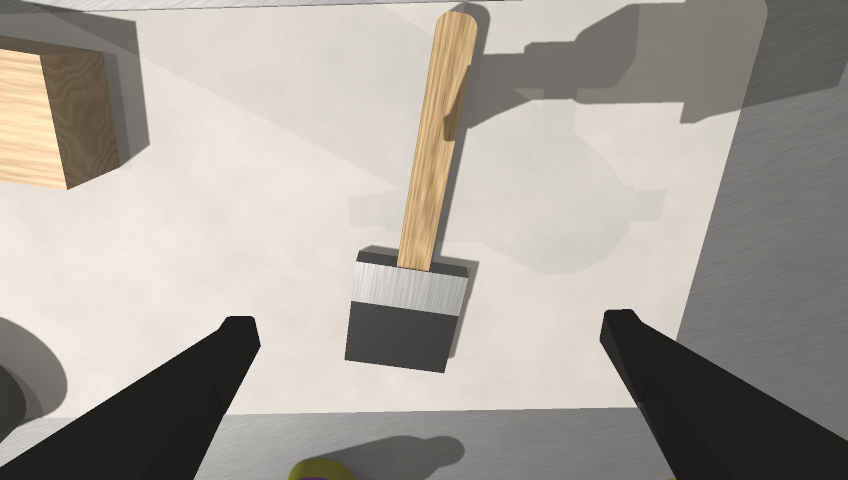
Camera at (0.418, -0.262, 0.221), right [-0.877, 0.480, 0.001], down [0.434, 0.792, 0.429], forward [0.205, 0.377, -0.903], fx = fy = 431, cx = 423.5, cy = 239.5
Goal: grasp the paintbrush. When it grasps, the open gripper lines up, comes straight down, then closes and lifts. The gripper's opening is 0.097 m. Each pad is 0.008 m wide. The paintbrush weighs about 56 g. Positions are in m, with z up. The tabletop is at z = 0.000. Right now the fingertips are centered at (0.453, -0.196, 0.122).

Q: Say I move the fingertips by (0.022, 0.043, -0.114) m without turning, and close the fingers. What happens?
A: It's held firmly, and lifts cleanly.
